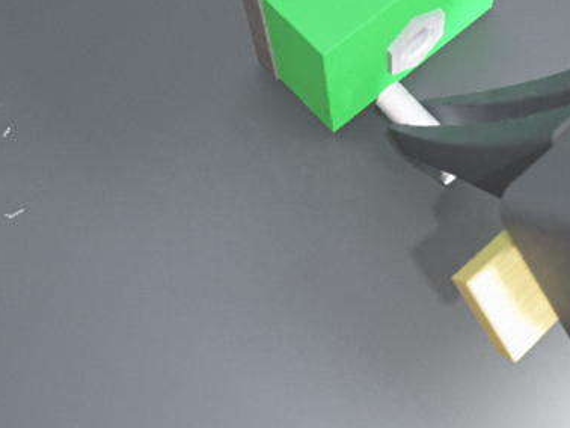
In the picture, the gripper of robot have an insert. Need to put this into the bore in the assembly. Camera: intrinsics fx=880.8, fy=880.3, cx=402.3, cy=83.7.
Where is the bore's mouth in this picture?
(418, 44)
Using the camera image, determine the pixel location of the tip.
(387, 93)
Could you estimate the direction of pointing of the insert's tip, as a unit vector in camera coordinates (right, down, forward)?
[-0.68, -0.69, 0.25]
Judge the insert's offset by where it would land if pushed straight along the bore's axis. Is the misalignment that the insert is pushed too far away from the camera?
No
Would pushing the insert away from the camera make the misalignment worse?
No
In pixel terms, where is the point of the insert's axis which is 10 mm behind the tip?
(410, 116)
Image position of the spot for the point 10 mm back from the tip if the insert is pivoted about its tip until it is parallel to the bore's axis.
(410, 115)
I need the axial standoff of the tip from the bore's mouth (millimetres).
6.8 mm
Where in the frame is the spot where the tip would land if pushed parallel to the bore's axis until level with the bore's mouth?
(372, 78)
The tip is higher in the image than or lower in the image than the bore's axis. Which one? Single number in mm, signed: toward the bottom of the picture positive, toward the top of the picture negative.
17.1
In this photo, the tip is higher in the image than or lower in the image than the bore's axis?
Lower
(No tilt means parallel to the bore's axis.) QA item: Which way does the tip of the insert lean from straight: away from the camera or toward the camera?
The tip leans 6° toward the camera.
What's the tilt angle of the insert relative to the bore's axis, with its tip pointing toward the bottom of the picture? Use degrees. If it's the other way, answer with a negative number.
-2
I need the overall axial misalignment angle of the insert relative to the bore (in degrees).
6°
